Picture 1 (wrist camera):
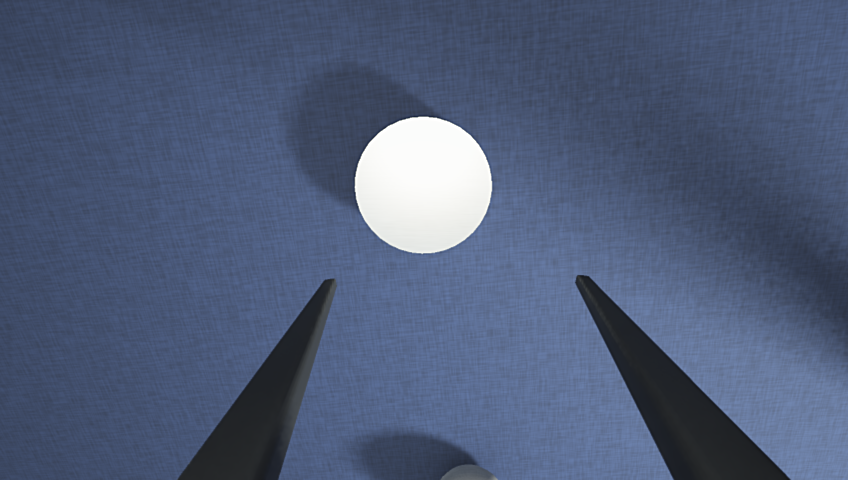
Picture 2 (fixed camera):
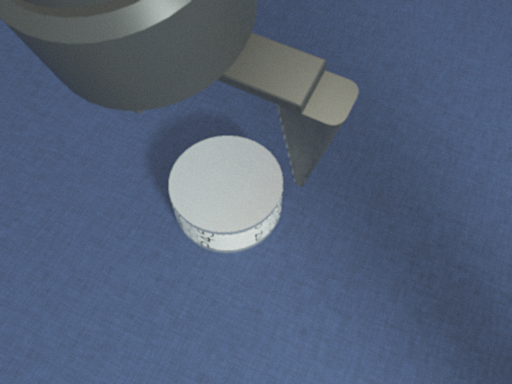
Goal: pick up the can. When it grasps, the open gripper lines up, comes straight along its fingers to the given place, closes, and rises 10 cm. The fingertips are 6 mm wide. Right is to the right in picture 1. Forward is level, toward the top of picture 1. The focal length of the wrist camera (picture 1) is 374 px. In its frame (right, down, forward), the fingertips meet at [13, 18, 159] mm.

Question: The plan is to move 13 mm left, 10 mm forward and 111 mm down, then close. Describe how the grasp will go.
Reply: It's held firmly, and lifts cleanly.
